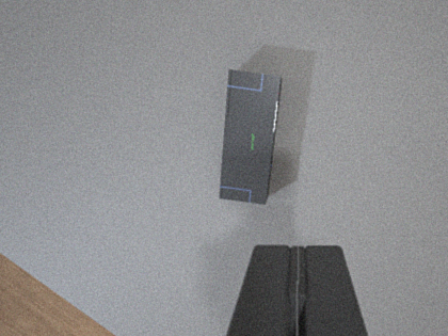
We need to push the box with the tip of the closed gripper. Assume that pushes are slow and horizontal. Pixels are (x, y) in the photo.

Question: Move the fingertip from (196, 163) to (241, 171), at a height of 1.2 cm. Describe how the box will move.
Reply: It slides, and turns counterclockwise by about 25° (seen from above).

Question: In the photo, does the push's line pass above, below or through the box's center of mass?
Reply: Below it

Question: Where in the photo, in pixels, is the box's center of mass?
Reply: (250, 139)

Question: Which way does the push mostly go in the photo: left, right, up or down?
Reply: right
